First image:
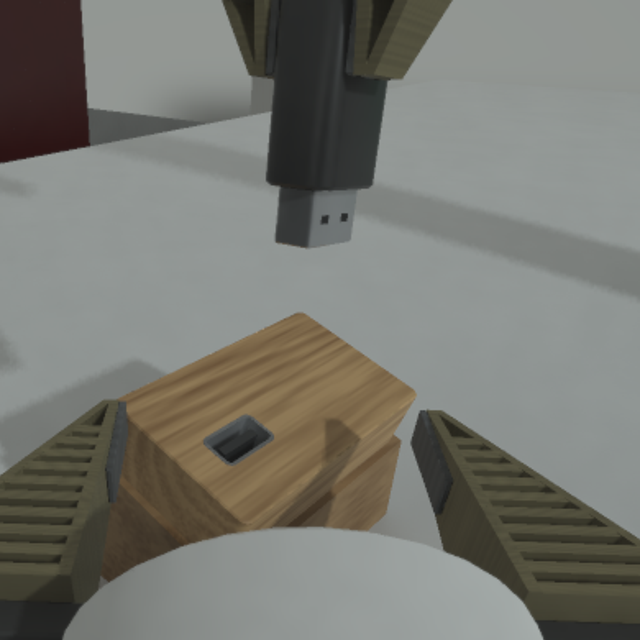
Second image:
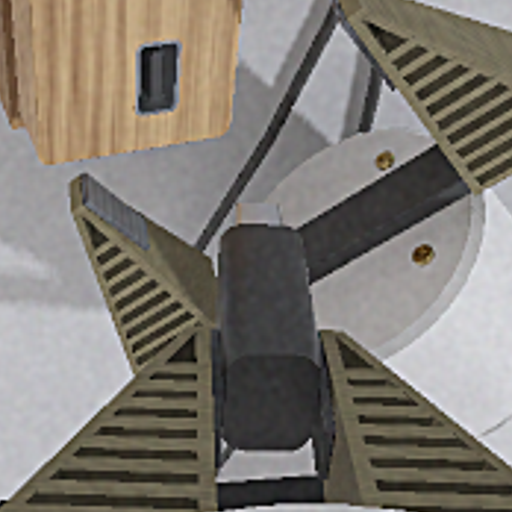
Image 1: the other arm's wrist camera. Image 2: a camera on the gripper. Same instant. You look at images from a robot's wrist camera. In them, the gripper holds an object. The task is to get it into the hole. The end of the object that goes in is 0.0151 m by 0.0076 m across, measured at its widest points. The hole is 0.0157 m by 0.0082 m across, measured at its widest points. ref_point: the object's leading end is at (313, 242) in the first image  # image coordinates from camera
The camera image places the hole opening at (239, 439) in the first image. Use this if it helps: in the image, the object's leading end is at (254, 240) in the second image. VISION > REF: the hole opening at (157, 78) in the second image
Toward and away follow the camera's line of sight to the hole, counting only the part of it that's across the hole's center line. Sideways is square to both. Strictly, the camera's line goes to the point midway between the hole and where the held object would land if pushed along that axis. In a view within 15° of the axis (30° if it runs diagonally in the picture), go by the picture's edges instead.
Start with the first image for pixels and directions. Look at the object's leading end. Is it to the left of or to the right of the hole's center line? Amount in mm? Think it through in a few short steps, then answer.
Tip at (313, 242), hole at (239, 439)
Gap along the axis ≈ 53.4 mm
Pushed straight in, it lands at (236, 440)
Its miss has a component of 2.0 px to the left
Scale that way ≈ 4.24 px/mm
Offset = 2.0 / 4.24 = 0.5 mm
So: 0.5 mm left
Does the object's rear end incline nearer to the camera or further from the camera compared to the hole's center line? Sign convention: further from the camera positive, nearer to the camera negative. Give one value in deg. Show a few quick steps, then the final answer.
If it were straight, the object would be seen about 65° from end-on
It's seen about 82° from end-on
Its rear end leans 82 - 65 = 17° further from the camera, so its tip points nearer to the camera
So: 17
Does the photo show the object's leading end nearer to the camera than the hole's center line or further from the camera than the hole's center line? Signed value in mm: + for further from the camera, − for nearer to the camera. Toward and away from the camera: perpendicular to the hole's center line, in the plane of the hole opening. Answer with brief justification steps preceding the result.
The first image: tip at (313, 242), hole at (239, 439)
The second image: tip at (254, 240), hole at (157, 78)
Let g be the gap along the axis, d the offset away from the first image's camera, and s the offset to the right in the first image
s ≈ -0.5 mm
In the first image it looks 38.5 mm out along the axis: 0.73 g + 0.68 d = 38.5
In the second image it looks 32.1 mm out along the axis: 0.59 g - 0.81 d + 0.04 s = 32.1
Solving: g = 53.4 mm, d = -0.7 mm
So: -0.7
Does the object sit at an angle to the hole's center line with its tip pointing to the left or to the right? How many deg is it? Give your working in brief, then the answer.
Tip at (313, 242)
30 mm back along its center line: (334, 59)
If it were straight, that would be at (379, 70)
The difference has a component of 48.0 px to the left
At about 6.27 px/mm, that's 48.0 / 6.27 = 7.7 mm
Its rear end leans asin(7.7 / 30) = 15° that way, so its tip points to the right
So: 15 degrees right
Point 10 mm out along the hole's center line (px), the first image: (251, 409)
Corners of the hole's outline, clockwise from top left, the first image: (204, 441), (247, 416), (272, 436), (230, 464)
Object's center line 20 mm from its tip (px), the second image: (261, 309)
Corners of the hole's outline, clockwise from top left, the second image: (140, 47), (178, 42), (174, 107), (138, 113)
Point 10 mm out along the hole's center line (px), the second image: (173, 103)
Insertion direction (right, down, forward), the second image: [-0.32, -0.68, 0.66]
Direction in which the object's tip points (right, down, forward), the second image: [0.03, -0.61, 0.79]
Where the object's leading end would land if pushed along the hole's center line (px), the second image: (157, 82)
